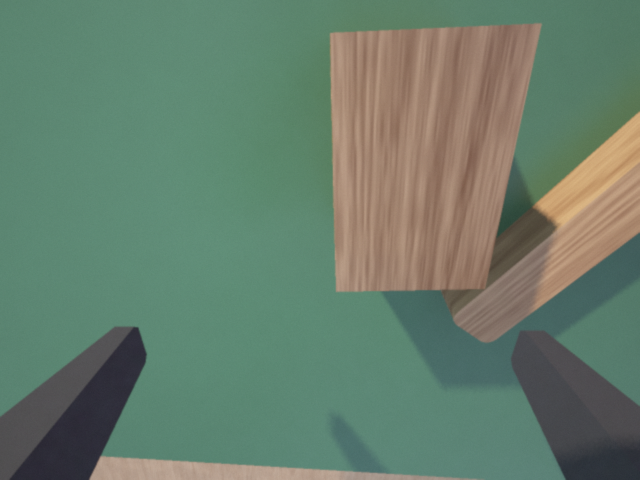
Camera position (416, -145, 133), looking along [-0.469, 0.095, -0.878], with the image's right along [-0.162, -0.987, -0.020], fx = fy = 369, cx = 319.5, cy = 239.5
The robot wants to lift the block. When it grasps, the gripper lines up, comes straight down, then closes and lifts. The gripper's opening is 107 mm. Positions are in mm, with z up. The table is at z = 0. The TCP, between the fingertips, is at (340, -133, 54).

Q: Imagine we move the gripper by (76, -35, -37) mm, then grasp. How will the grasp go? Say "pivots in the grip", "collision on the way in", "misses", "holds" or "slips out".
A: holds

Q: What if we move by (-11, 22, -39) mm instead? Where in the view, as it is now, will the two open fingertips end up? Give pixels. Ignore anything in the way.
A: (144, 297) and (411, 300)

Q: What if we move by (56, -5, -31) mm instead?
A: (129, 120) and (501, 119)

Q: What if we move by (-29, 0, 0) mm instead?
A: (177, 407) and (507, 411)
